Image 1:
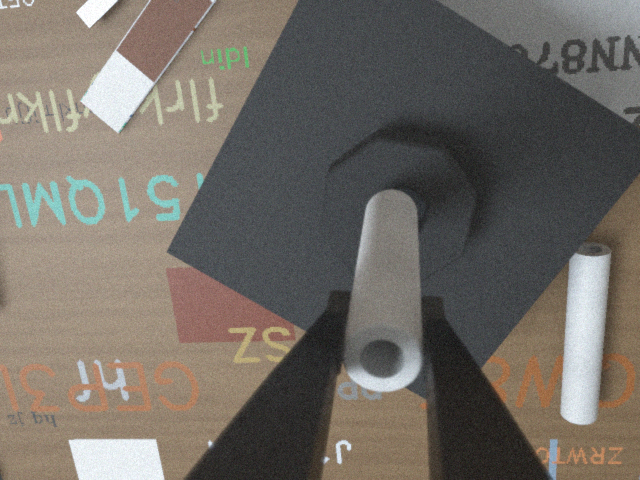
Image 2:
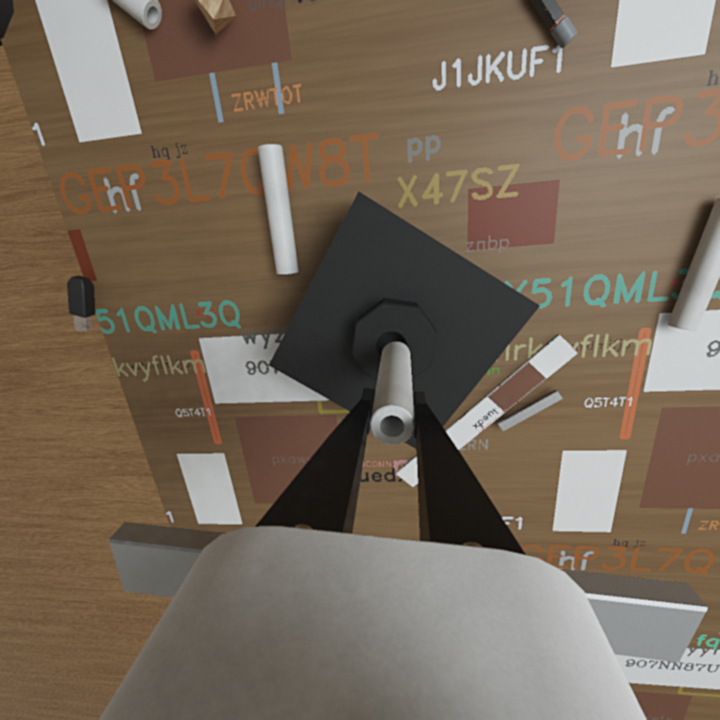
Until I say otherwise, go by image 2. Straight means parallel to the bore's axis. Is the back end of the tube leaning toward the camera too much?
Yes

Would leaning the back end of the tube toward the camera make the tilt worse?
Yes

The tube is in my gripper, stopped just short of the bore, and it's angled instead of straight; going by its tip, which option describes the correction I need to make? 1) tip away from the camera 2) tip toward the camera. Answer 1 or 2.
2

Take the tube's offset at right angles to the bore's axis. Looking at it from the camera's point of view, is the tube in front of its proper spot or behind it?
behind

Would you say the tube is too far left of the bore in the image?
No

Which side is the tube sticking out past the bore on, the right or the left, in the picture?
right

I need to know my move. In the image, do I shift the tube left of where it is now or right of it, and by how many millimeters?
Left of it, 3.3 mm
